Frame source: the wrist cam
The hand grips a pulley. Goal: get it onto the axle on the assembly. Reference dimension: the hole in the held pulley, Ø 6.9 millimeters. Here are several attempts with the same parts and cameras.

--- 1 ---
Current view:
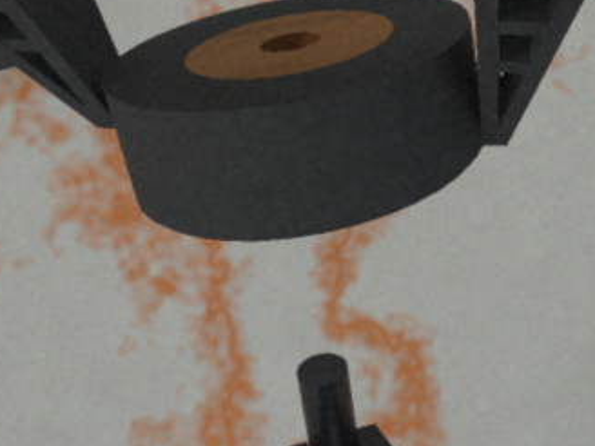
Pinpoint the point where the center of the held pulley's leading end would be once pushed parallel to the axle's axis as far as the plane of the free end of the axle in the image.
(343, 351)
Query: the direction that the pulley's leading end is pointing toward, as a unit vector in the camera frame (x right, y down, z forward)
[0.12, 0.90, 0.42]

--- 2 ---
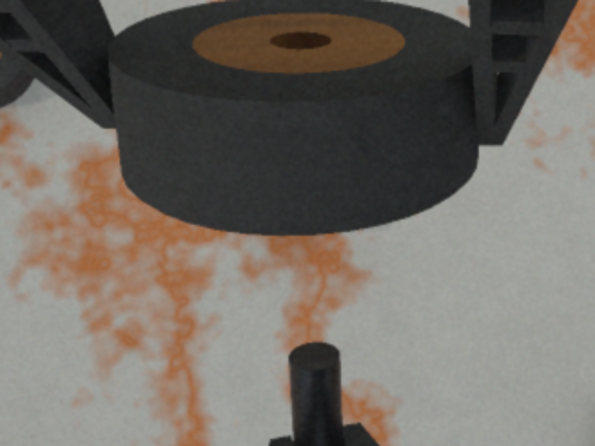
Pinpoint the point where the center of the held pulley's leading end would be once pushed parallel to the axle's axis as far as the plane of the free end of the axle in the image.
(314, 356)
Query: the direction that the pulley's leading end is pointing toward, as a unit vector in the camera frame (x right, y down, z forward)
[-0.04, 0.92, 0.39]

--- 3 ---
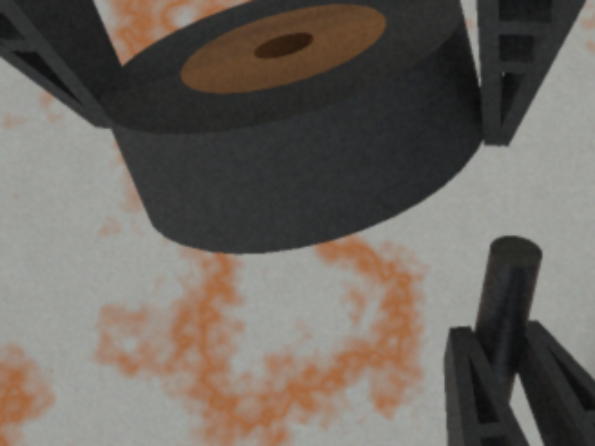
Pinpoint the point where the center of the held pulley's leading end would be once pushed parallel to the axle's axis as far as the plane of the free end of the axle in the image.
(315, 212)
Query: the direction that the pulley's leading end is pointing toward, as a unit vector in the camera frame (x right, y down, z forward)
[0.19, 0.86, 0.48]

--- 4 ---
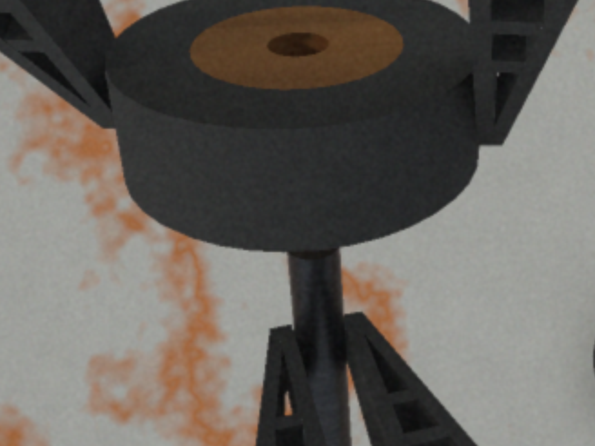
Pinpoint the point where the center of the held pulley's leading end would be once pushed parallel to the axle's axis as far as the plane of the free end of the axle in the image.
(313, 244)
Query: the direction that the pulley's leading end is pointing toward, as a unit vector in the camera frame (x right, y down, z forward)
[-0.03, 0.87, 0.49]

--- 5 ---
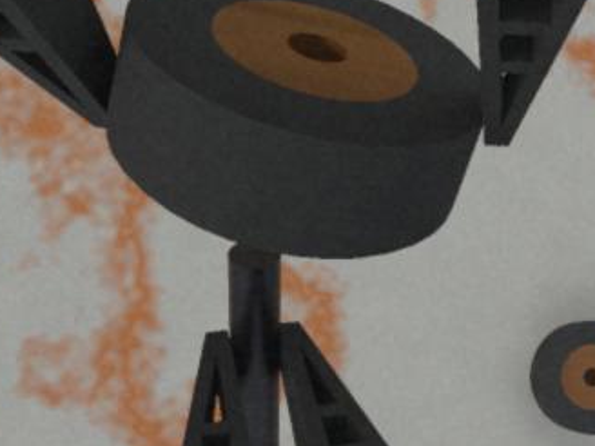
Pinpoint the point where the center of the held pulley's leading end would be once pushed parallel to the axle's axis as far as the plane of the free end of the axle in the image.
(286, 260)
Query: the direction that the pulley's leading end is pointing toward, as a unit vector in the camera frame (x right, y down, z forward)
[-0.33, 0.83, 0.45]

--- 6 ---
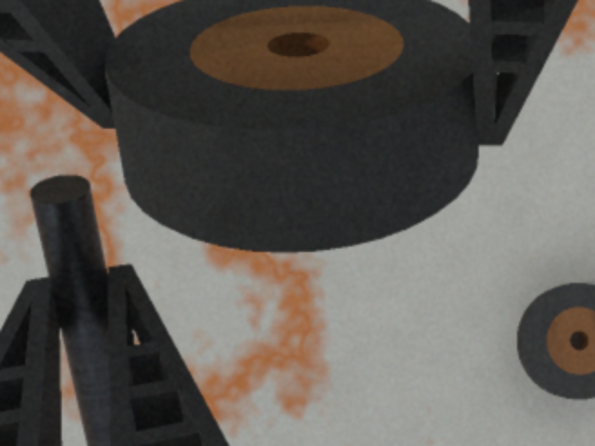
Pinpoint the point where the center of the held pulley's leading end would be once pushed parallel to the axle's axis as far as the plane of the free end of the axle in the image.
(308, 178)
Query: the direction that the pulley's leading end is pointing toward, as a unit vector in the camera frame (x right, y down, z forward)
[-0.04, 0.87, 0.50]

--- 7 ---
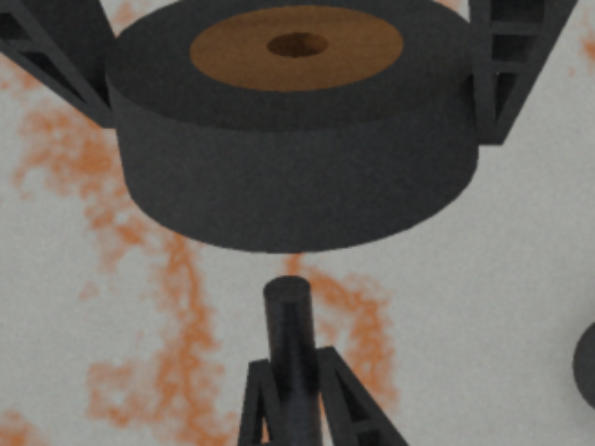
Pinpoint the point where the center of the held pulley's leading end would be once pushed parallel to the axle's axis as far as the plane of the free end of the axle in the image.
(320, 334)
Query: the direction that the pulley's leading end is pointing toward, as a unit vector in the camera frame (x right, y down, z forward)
[-0.03, 0.86, 0.51]

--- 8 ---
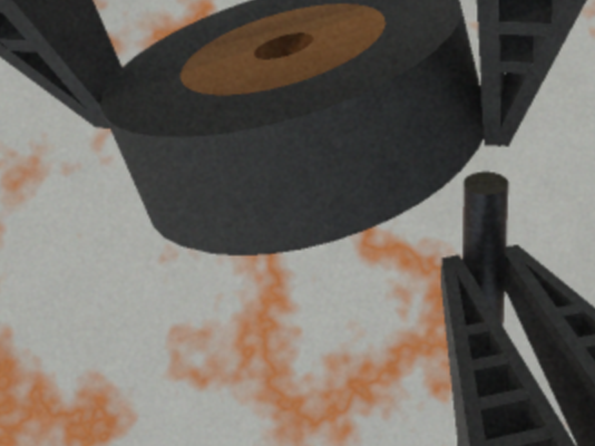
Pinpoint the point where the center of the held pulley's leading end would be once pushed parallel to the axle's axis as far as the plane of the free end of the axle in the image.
(328, 266)
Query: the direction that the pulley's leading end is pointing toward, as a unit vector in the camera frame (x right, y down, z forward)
[0.20, 0.85, 0.48]
